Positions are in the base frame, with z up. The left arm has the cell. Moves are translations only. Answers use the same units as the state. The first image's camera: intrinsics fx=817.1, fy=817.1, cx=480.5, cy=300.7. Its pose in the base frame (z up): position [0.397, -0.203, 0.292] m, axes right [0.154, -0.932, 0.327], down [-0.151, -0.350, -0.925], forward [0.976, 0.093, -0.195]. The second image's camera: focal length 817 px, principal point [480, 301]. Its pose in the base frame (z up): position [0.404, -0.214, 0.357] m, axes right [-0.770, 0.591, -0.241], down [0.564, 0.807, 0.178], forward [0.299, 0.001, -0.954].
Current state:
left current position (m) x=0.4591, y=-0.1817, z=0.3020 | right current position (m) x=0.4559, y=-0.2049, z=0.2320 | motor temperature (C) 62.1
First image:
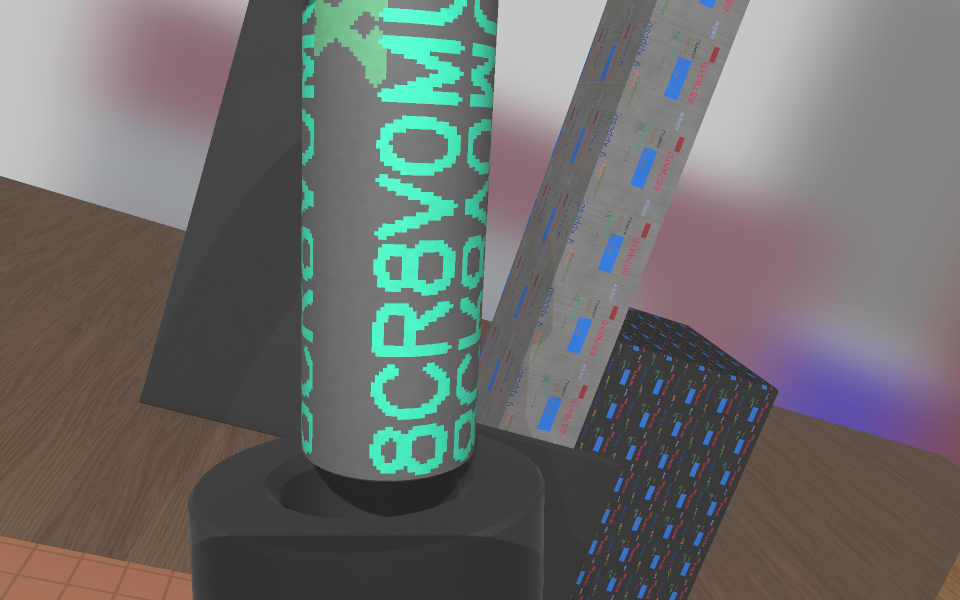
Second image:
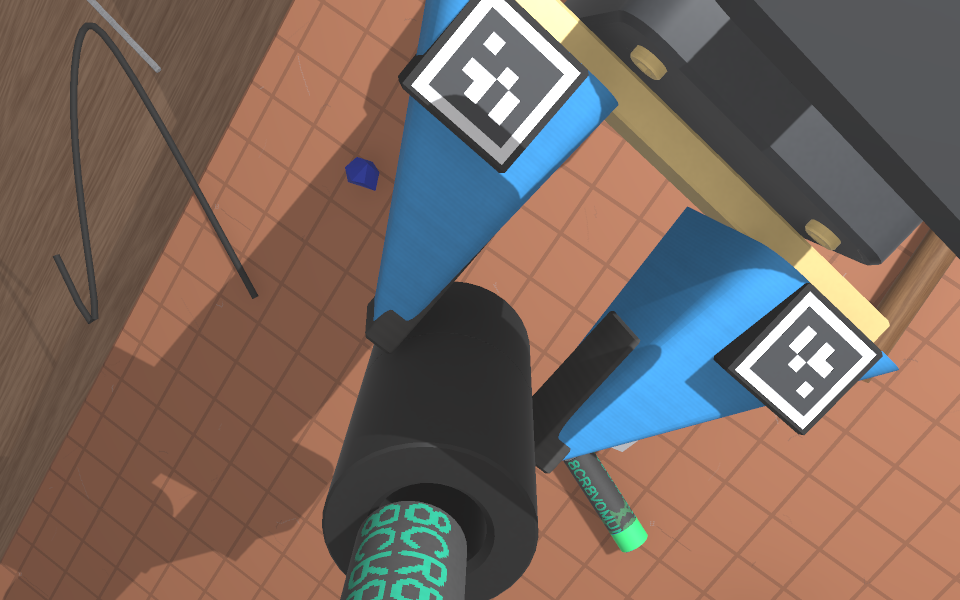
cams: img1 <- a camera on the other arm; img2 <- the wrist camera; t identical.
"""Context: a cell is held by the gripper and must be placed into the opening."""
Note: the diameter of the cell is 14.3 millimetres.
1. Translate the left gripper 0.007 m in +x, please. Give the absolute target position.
x=0.4661, y=-0.1817, z=0.3020
